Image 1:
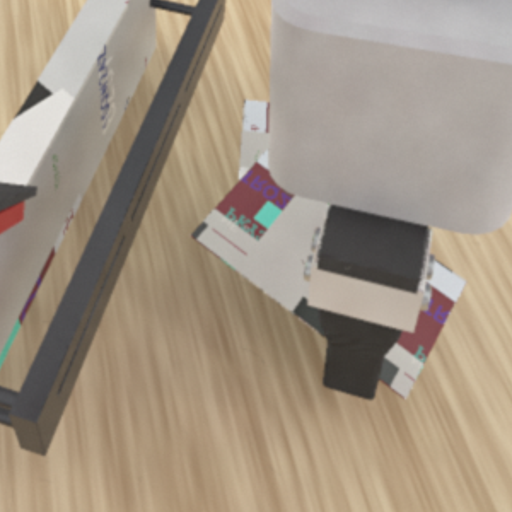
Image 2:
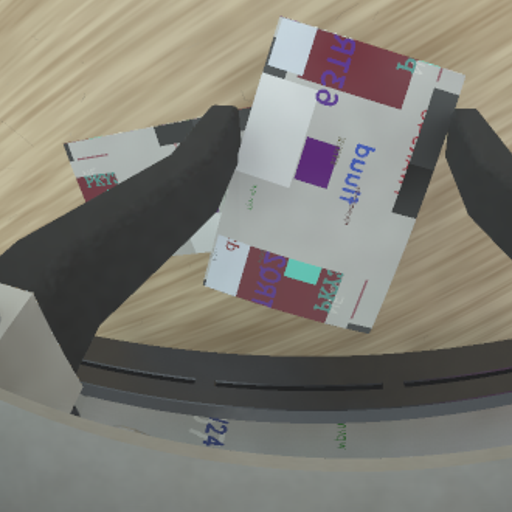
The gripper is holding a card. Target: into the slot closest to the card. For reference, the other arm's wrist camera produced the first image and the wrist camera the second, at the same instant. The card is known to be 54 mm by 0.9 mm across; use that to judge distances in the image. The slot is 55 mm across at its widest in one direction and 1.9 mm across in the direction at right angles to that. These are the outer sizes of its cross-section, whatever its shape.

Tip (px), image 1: (232, 187)
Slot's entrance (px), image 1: (157, 157)
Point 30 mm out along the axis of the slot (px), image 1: (237, 178)
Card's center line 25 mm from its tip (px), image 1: (289, 228)
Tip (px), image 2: (285, 312)
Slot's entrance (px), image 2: (297, 387)
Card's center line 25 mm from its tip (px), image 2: (308, 245)
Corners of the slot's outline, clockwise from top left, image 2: (217, 381), (380, 383), (380, 388), (216, 385)
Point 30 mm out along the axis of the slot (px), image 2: (288, 327)
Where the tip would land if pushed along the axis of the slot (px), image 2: (293, 370)
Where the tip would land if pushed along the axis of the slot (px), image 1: (158, 168)
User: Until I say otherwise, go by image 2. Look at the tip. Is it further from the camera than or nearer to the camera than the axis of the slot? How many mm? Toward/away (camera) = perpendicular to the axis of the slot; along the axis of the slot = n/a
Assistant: 8.6 mm further
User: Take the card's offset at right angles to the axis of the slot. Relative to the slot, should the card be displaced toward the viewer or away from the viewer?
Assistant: Toward the viewer
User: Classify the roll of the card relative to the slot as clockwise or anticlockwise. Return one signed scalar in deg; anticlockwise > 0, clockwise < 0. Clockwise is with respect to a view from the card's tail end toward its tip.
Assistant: -2
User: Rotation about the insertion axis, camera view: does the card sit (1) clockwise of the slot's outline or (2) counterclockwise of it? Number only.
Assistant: 1
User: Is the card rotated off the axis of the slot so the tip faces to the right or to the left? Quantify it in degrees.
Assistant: 21° left
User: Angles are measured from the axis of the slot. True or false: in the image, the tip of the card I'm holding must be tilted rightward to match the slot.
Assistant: True
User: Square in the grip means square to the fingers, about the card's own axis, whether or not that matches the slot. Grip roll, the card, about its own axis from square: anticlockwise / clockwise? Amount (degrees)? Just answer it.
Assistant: 1° anticlockwise
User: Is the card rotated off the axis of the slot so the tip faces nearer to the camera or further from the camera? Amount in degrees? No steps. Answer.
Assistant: 6° nearer
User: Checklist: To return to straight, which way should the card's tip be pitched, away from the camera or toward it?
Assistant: The tip should be pitched 6° away from the camera.
